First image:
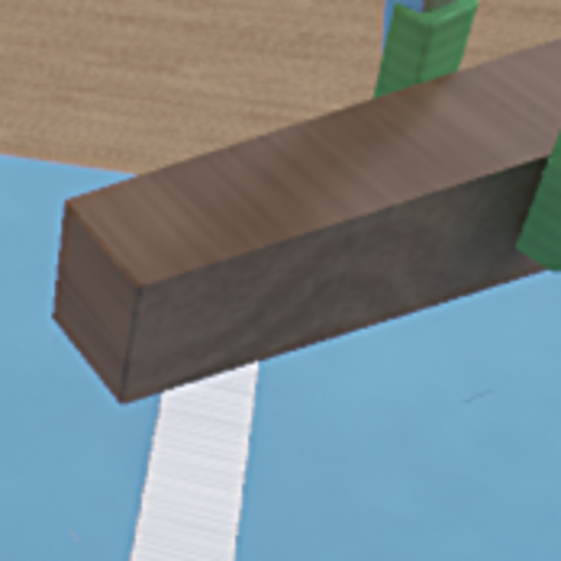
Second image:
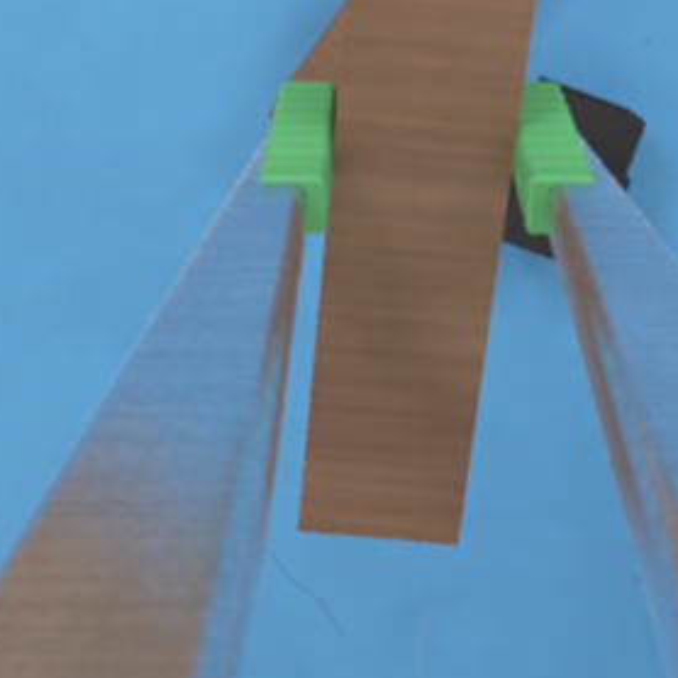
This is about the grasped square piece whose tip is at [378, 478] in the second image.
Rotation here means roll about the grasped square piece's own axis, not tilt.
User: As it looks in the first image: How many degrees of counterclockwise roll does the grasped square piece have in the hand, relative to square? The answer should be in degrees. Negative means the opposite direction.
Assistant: 0
